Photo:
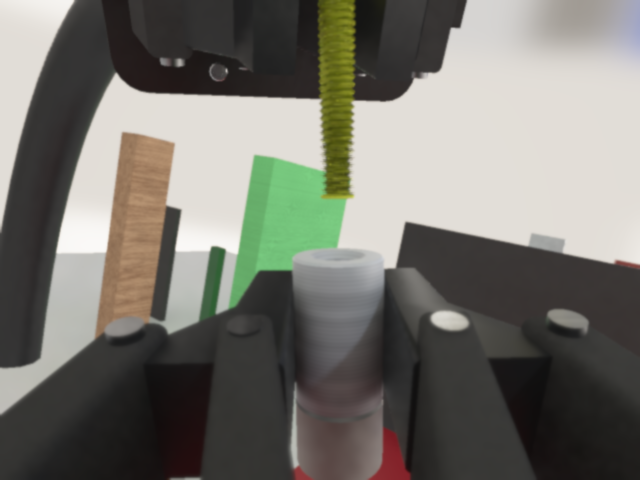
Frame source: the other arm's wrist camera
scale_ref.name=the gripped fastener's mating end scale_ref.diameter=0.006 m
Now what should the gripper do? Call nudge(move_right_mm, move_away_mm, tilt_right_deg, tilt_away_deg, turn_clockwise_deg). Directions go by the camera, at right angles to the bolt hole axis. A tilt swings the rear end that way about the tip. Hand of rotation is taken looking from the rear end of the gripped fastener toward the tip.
nudge(0.0, 0.0, 0, 0, 0)
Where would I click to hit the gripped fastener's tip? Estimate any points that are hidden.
[337, 198]
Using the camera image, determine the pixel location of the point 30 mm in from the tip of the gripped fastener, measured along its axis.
[336, 8]
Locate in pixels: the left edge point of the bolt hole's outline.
[317, 255]
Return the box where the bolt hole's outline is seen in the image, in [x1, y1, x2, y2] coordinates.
[318, 251, 358, 259]
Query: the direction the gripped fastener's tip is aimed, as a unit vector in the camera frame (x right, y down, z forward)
[0.01, 0.99, 0.15]
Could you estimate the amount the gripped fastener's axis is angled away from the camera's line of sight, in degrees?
87°
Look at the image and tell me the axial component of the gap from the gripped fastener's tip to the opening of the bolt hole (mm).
9.8 mm
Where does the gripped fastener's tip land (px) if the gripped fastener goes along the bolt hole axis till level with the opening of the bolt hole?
[338, 255]
